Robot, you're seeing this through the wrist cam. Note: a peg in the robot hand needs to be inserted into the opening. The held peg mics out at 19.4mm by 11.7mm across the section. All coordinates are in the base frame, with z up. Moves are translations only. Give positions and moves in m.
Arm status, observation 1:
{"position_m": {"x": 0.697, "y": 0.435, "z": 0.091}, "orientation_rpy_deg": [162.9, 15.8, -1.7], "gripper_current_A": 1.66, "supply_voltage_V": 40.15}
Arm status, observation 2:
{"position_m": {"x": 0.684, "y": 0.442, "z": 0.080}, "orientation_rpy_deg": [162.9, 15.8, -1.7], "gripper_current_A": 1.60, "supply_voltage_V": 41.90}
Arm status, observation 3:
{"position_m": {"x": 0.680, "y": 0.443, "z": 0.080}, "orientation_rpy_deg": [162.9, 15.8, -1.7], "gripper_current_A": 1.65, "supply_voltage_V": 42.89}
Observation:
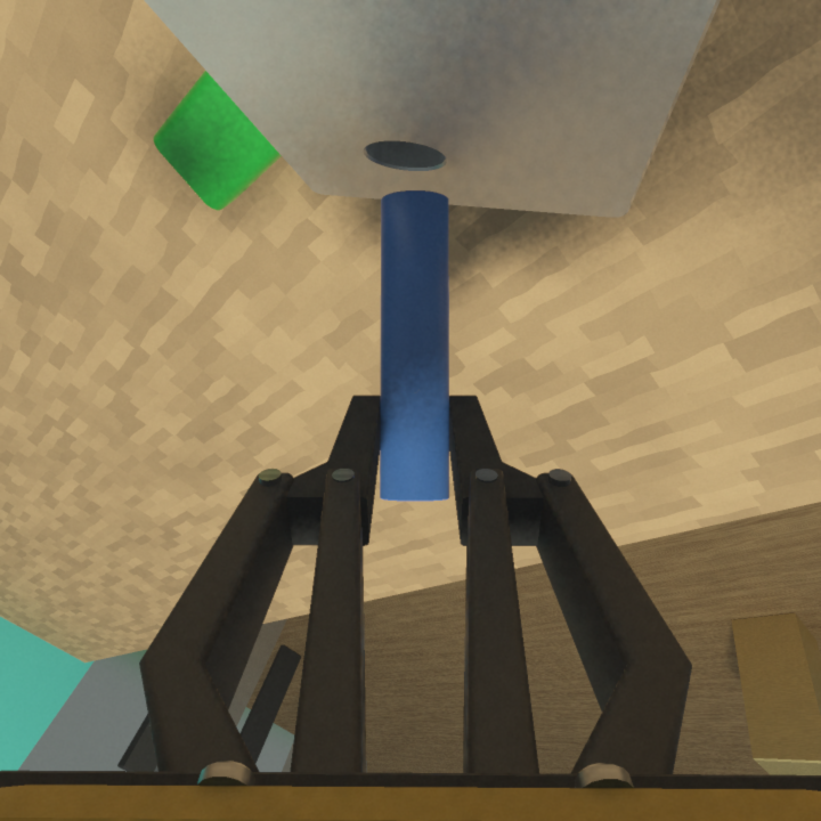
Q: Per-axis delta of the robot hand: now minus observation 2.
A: {"x": -0.004, "y": 0.001, "z": 0.000}
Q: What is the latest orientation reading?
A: [162.9, 15.8, -1.7]
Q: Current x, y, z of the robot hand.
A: {"x": 0.680, "y": 0.443, "z": 0.080}
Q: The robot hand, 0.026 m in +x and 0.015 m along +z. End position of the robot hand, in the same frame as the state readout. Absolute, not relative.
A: {"x": 0.706, "y": 0.443, "z": 0.095}
